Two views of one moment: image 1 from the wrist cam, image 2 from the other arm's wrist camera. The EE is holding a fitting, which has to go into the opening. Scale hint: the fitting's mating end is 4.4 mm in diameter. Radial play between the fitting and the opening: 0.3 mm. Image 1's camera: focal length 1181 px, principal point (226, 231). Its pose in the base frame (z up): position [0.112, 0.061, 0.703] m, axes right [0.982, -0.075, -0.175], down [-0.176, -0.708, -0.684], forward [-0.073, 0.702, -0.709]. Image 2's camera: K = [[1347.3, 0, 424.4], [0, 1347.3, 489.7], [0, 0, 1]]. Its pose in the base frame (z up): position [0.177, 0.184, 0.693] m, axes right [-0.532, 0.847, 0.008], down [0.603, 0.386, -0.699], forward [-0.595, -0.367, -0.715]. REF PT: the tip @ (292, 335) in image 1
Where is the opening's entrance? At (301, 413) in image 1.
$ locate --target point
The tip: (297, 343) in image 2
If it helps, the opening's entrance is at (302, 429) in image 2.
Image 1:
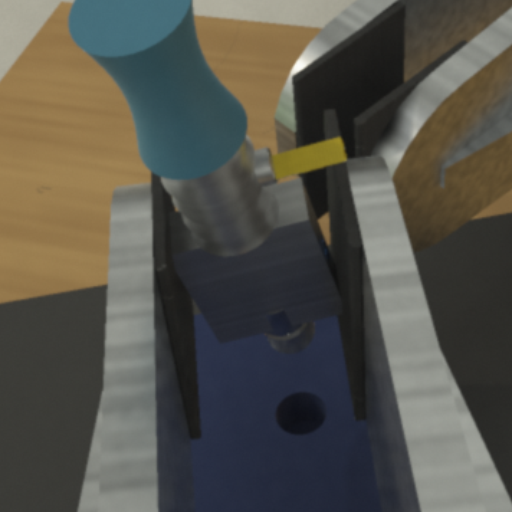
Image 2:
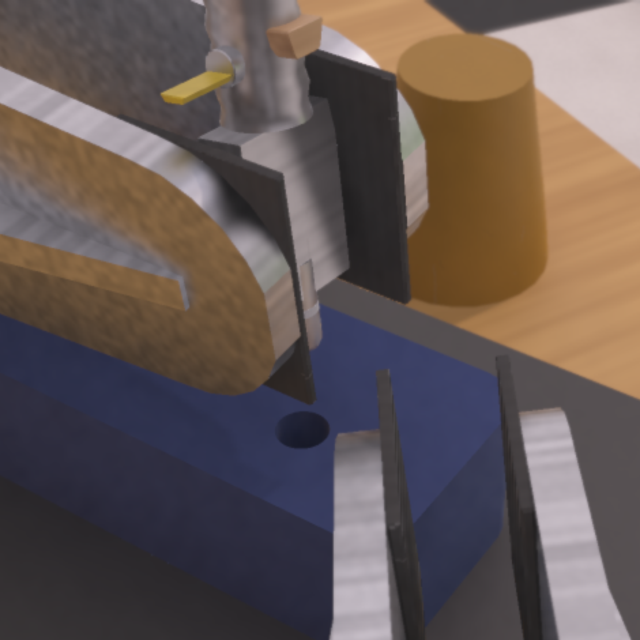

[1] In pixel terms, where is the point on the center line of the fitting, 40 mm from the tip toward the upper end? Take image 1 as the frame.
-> (147, 43)

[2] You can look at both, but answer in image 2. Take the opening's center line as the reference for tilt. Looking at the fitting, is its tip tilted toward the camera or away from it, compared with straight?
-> toward

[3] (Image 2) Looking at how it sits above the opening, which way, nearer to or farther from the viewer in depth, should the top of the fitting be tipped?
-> Toward the viewer

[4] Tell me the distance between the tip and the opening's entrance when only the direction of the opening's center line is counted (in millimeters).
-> 11.0 mm

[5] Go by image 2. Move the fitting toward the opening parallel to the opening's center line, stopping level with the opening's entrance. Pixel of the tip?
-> (304, 438)

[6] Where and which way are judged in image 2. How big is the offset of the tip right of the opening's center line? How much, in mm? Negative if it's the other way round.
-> 0.1

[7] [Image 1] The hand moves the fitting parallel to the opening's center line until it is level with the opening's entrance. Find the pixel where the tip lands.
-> (308, 405)

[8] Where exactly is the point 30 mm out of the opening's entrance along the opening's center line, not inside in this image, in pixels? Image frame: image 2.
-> (279, 137)

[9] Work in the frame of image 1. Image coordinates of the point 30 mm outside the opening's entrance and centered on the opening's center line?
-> (251, 194)

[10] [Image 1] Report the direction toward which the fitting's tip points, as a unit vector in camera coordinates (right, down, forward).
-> [0.28, 0.54, 0.80]

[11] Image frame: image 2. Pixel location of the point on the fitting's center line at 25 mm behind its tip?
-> (257, 46)

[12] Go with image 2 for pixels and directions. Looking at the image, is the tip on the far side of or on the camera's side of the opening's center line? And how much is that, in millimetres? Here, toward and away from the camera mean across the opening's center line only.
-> Camera's side, 1.1 mm

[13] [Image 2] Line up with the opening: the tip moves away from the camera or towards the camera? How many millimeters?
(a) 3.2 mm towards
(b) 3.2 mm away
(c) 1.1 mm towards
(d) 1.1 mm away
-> d

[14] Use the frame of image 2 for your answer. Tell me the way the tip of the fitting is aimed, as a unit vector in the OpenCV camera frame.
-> [0.06, 0.82, 0.57]

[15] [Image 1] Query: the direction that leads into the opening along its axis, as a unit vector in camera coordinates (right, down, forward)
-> [0.18, 0.68, 0.71]
